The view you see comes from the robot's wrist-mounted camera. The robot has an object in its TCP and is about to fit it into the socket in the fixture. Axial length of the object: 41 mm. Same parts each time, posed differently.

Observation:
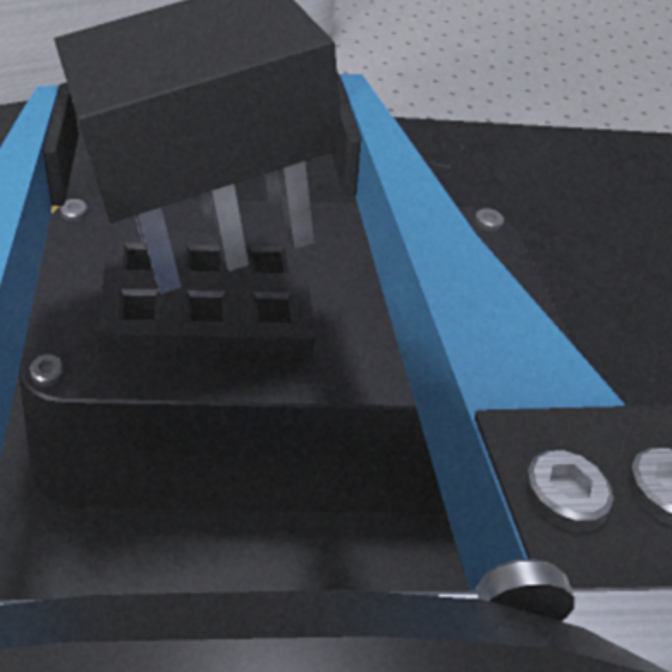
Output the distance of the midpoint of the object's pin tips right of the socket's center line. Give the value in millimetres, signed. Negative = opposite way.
3
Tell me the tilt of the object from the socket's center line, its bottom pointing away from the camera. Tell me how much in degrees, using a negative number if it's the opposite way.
2
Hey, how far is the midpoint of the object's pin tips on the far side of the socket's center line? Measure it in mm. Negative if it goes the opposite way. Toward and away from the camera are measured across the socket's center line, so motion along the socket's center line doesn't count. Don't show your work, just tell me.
1
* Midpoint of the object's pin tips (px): [224, 238]
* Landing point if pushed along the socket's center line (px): [220, 280]

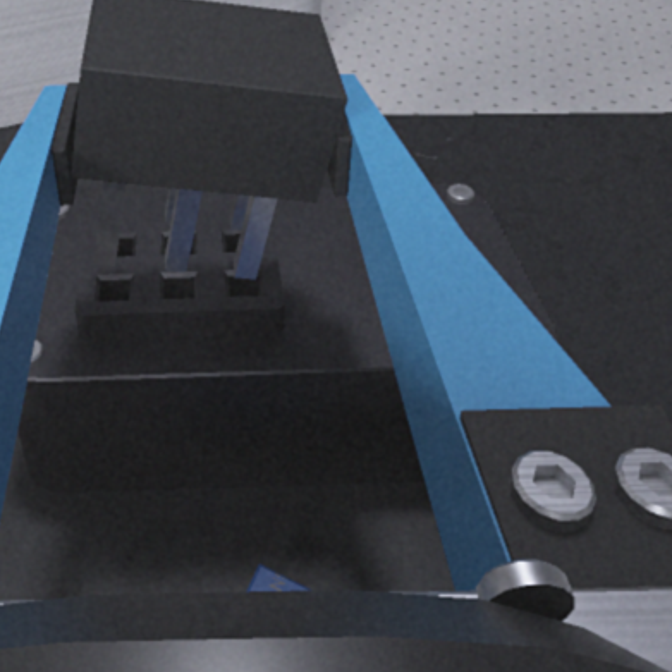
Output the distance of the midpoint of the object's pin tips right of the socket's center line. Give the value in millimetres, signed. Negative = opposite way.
0
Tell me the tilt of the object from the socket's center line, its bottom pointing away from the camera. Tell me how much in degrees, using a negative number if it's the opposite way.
4
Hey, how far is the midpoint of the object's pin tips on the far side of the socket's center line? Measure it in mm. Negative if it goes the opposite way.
-7
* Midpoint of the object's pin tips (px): [175, 239]
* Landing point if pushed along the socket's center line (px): [178, 287]

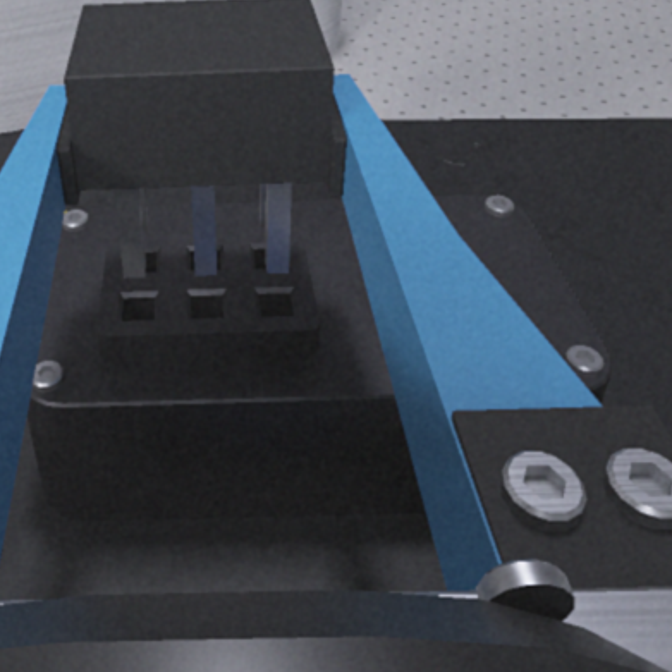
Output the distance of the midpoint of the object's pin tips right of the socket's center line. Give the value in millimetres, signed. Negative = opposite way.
0
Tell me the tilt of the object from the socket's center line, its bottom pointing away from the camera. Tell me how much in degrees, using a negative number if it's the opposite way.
0
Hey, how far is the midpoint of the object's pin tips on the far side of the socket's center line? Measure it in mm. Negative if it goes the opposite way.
0
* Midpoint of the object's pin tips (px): [204, 244]
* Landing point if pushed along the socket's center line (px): [206, 279]

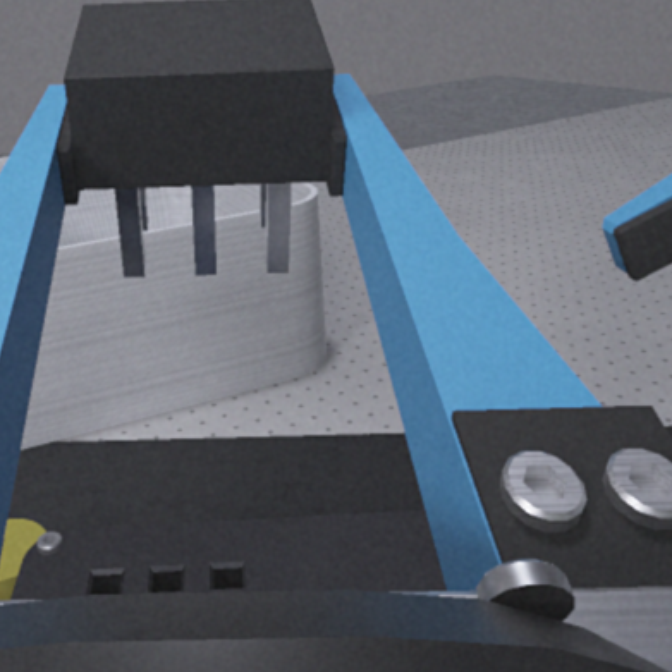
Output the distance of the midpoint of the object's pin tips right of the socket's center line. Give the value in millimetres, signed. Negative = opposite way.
13
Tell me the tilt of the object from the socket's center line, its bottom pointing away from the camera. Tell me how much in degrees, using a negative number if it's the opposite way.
22
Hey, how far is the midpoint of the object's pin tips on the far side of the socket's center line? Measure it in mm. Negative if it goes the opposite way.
0
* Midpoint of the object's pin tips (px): [204, 244]
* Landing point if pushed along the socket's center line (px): [233, 593]

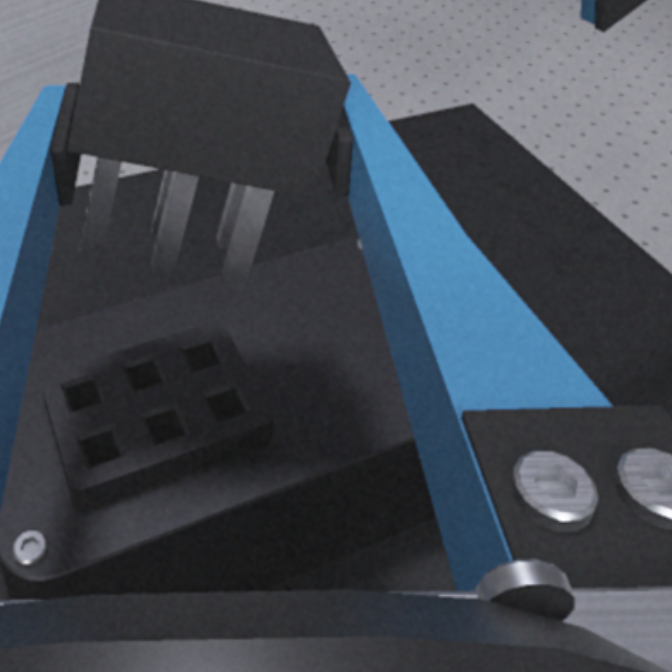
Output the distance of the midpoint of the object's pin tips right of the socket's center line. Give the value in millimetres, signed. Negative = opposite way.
3
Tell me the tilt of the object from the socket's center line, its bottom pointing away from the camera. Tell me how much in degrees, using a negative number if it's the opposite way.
-8
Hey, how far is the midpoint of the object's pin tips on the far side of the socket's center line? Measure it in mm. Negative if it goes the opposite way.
6
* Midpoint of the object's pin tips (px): [161, 250]
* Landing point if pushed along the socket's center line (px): [168, 368]

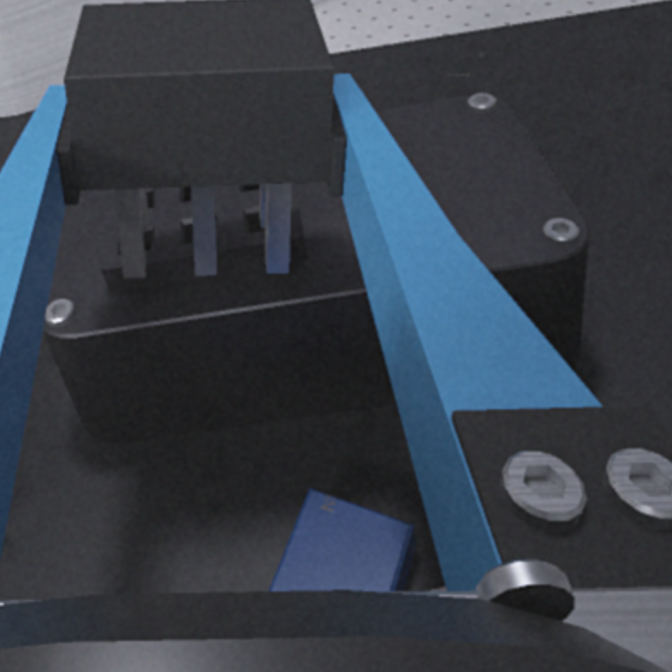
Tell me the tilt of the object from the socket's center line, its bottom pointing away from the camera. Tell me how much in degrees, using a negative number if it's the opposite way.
0
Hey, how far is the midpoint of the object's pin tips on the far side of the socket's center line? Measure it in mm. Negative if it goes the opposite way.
-14
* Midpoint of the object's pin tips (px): [204, 244]
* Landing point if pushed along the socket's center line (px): [208, 257]

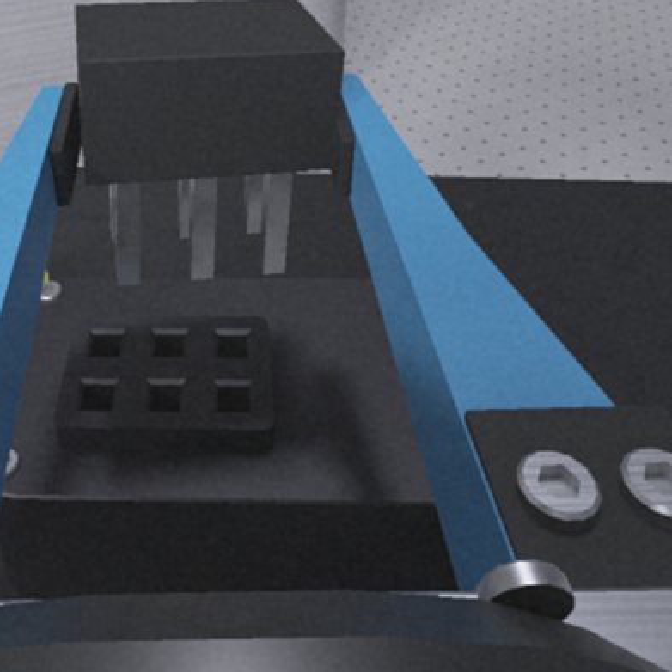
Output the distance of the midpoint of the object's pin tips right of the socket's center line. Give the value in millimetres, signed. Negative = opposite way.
6
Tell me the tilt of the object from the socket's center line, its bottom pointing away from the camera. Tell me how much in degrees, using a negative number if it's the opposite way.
-6
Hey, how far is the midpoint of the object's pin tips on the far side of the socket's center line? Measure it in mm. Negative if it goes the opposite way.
5
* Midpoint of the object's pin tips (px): [194, 251]
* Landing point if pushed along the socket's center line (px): [199, 346]

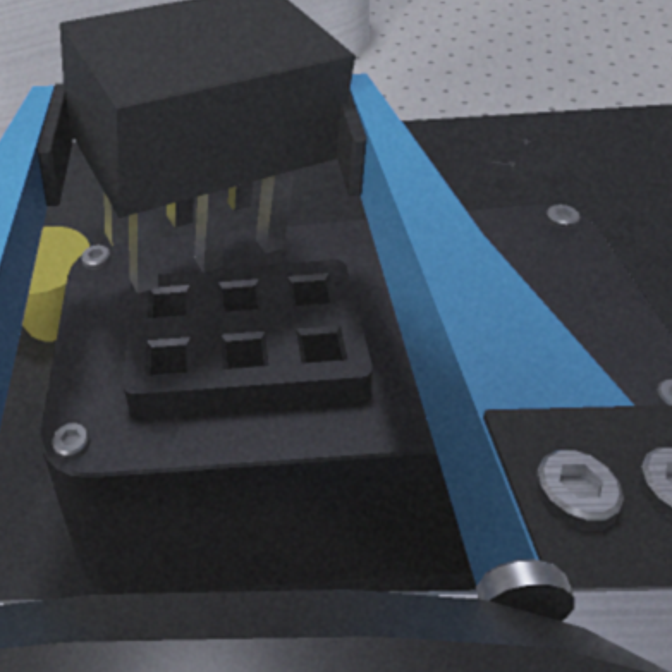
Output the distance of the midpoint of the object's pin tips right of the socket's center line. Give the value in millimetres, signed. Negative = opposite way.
-6
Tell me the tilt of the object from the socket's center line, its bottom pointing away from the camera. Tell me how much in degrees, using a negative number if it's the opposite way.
4
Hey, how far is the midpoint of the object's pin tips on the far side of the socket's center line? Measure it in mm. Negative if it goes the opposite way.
16
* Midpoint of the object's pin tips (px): [193, 240]
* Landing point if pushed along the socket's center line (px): [196, 259]
